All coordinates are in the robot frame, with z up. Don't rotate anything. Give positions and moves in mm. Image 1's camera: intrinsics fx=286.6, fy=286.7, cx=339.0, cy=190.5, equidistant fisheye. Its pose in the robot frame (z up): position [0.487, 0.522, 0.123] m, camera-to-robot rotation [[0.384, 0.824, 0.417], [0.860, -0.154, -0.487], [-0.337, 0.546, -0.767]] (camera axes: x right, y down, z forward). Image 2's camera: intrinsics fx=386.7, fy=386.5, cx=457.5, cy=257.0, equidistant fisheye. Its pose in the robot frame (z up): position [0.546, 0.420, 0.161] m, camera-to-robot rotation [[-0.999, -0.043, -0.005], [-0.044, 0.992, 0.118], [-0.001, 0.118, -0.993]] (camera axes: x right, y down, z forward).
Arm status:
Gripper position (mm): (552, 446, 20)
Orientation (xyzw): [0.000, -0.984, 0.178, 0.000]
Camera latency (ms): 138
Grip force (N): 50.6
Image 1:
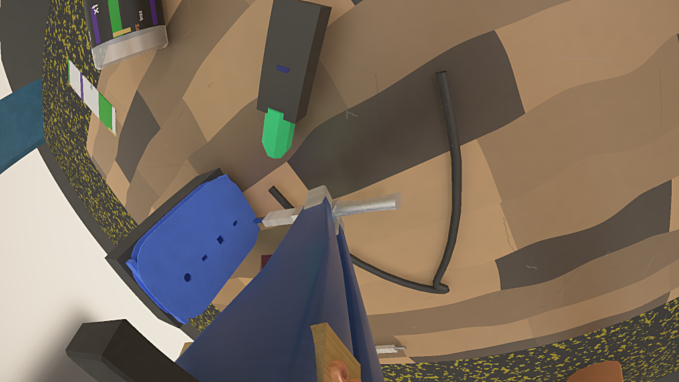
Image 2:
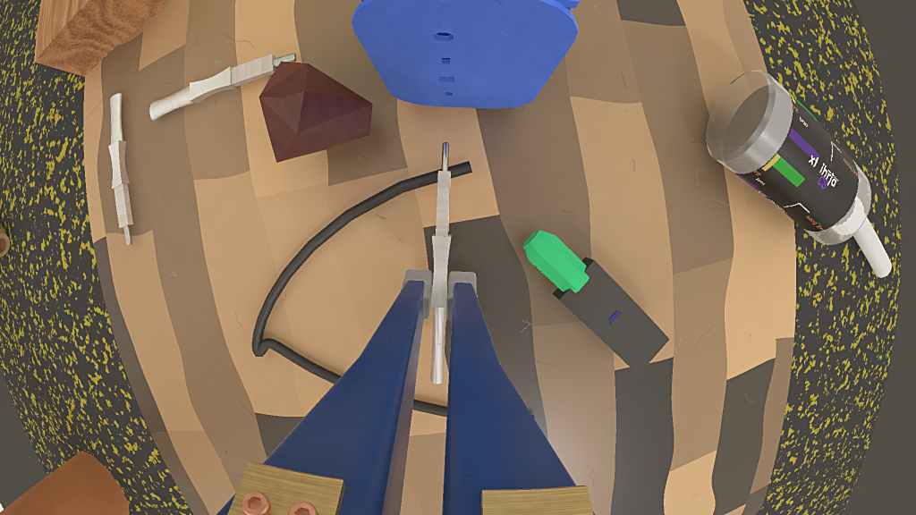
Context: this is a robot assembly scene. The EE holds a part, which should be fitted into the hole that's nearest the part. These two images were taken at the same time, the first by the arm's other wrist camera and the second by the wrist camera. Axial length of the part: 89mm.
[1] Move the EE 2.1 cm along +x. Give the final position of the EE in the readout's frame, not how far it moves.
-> (573, 446, 20)
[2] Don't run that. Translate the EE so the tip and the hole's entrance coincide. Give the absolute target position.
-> (552, 427, 20)
